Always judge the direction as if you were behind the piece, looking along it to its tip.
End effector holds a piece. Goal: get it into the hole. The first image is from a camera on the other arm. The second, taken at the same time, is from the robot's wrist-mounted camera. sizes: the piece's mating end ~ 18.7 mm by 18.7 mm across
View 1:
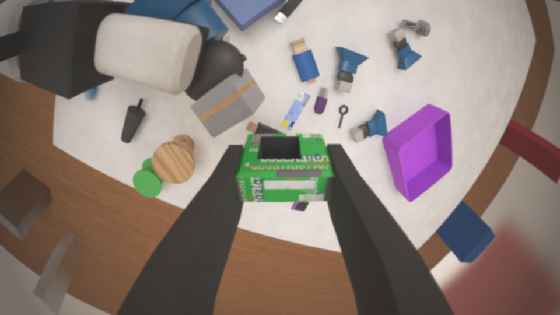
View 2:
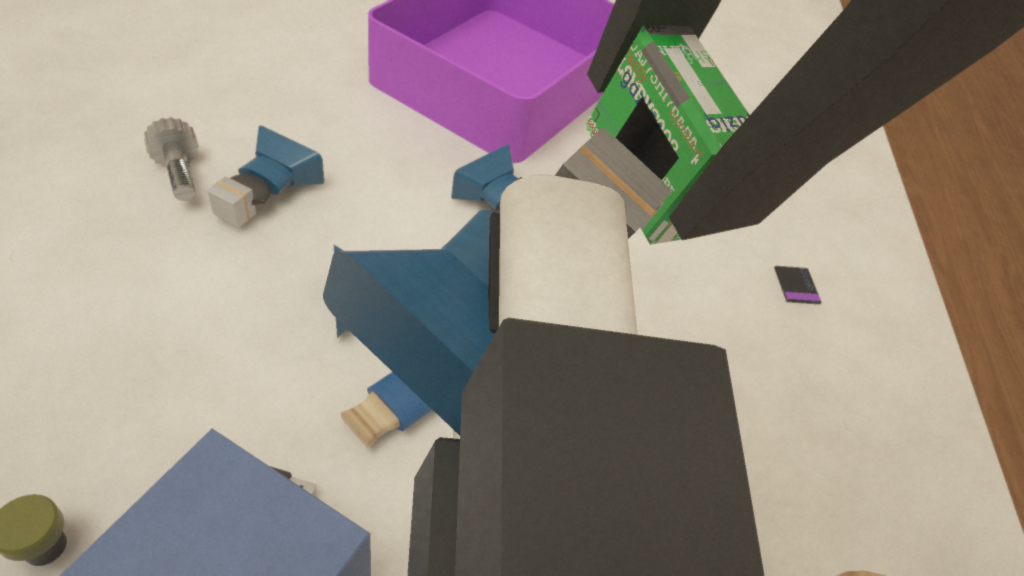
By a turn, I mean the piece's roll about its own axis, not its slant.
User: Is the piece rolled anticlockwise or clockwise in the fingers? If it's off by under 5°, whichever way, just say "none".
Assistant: Clockwise

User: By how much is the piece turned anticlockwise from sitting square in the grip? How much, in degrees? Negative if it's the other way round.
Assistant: -7
